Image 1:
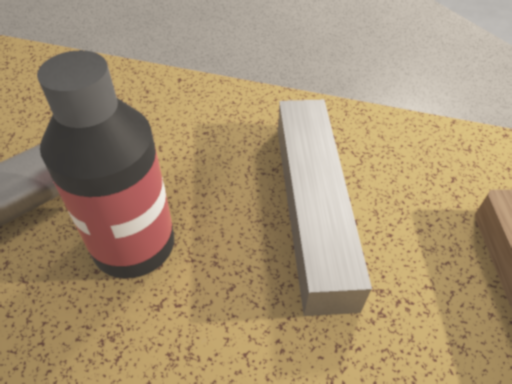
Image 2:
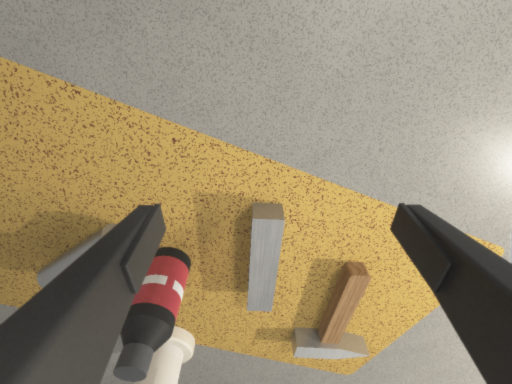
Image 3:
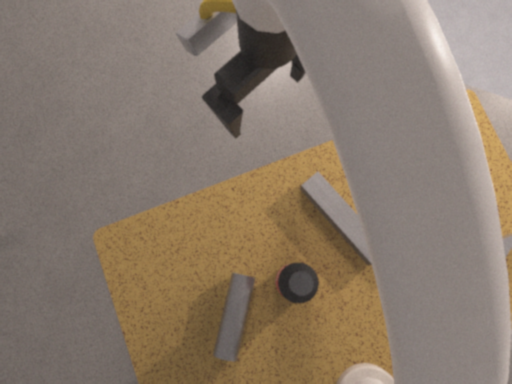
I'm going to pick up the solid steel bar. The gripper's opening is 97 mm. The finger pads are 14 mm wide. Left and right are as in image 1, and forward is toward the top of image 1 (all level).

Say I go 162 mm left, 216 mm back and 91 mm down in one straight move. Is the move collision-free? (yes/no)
no
